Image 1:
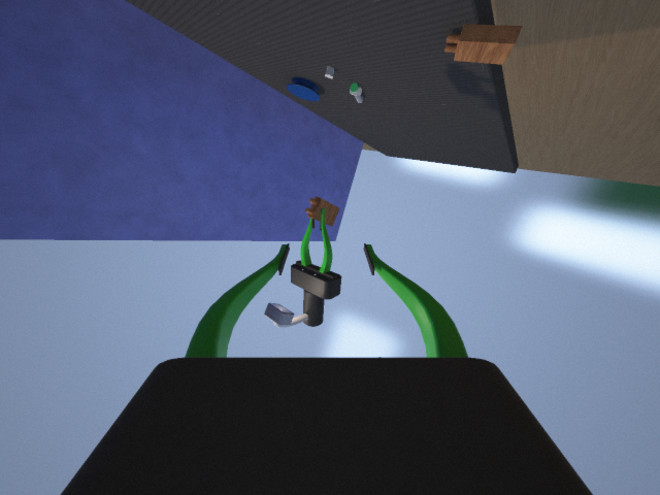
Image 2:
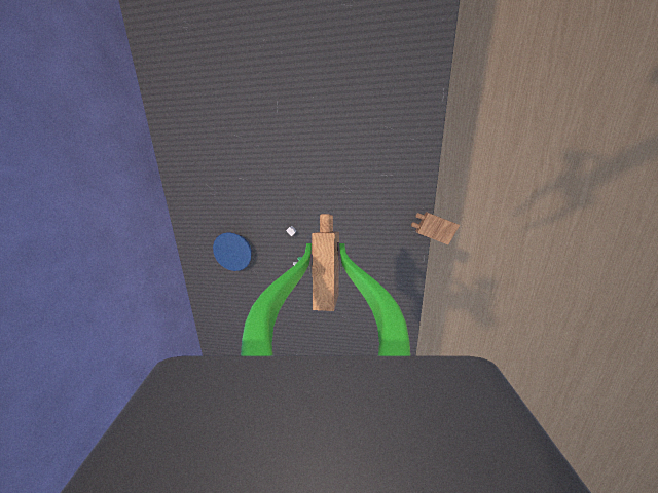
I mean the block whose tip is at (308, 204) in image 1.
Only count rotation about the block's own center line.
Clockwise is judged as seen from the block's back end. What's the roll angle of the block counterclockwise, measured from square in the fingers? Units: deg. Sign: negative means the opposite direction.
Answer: 8
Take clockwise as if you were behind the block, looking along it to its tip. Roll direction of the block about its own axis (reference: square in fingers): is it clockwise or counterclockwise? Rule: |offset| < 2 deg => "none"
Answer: counterclockwise
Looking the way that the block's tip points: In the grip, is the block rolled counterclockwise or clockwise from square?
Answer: counterclockwise
